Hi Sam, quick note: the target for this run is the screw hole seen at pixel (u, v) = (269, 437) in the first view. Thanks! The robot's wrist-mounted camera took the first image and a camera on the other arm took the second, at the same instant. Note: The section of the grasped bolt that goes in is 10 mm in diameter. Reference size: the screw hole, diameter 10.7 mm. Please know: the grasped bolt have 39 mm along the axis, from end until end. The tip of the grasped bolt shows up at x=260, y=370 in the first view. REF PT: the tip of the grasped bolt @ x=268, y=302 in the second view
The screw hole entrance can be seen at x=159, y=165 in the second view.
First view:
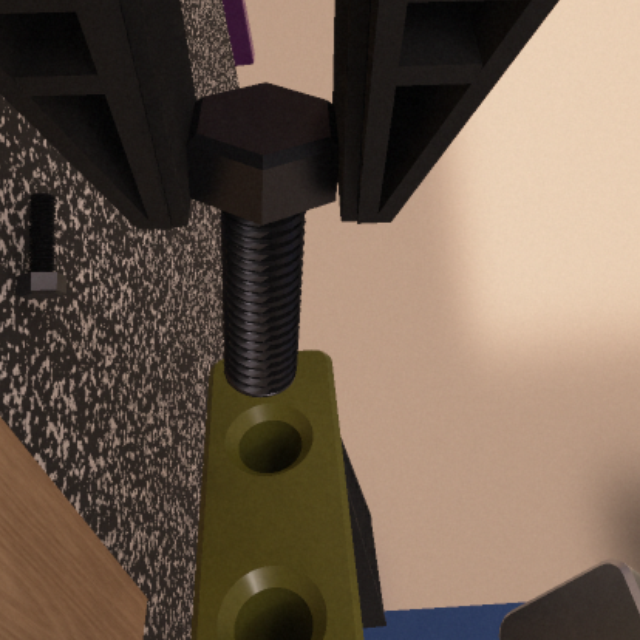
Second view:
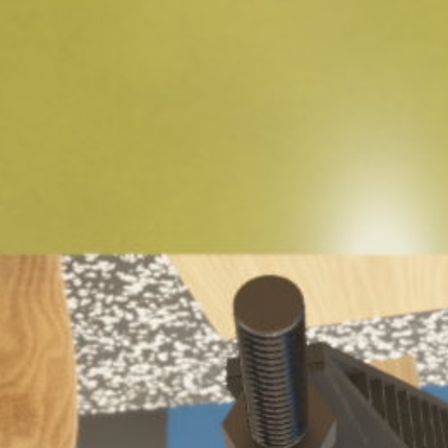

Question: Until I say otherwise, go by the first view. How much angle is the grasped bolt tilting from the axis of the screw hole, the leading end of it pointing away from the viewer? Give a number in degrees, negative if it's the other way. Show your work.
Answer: Leading end at x=260, y=370
30 mm back along its center line: x=263, y=186
If it were straight, that would be at x=232, y=182
The difference has a component of 6.8 px toward the viewer
At about 4.71 px/mm, that's 6.8 / 4.71 = 1.4 mm
Its back end leans asin(1.4 / 30) = 3° that way, so its leading end points away from the viewer
So: 3

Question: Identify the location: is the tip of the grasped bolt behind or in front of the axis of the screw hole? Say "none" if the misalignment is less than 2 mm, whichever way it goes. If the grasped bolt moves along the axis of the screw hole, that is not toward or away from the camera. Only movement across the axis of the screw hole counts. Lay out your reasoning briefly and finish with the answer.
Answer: The first view: leading end at x=260, y=370, screw hole at x=269, y=437
The second view: leading end at x=268, y=302, screw hole at x=159, y=165
Let g be the gap along the axis, d the offset away from the first view's camera, and s the offset to the right in the first view
s ≈ 0.3 mm
In the first view it looks 8.7 mm out along the axis: 0.64 g + 0.77 d = 8.7
In the second view it looks 20.4 mm out along the axis: 0.62 g - 0.27 d + 0.73 s = 20.4
Solving: g = 27.5 mm, d = -11.6 mm
So: in front

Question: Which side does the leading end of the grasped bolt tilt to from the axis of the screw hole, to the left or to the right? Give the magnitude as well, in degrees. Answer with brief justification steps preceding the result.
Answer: Leading end at x=260, y=370
30 mm back along its center line: x=263, y=186
If it were straight, that would be at x=232, y=182
The difference has a component of 30.3 px to the right
At about 8.88 px/mm, that's 30.3 / 8.88 = 3.4 mm
Its back end leans asin(3.4 / 30) = 7° that way, so its leading end points to the left
So: 7 degrees left
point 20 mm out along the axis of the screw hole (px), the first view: x=255, y=350
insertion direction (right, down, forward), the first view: [0.08, 0.84, 0.53]
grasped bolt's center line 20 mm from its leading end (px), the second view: x=275, y=382
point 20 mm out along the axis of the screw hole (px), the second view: x=177, y=262
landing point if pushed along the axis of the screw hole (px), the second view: x=263, y=177
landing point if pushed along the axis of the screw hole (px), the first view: x=280, y=497

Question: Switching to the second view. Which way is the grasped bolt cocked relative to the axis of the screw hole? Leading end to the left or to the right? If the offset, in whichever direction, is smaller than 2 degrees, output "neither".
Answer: neither

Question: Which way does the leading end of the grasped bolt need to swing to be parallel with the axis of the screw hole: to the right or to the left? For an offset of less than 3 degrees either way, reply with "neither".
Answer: neither

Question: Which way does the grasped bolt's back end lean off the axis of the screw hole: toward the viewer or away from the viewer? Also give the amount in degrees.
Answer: 7 degrees toward

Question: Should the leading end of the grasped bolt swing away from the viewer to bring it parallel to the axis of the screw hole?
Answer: no

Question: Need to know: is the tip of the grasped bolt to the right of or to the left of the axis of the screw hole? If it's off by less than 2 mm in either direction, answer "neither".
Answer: right

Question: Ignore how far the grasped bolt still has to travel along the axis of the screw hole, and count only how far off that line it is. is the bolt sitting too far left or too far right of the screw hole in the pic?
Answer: too far right
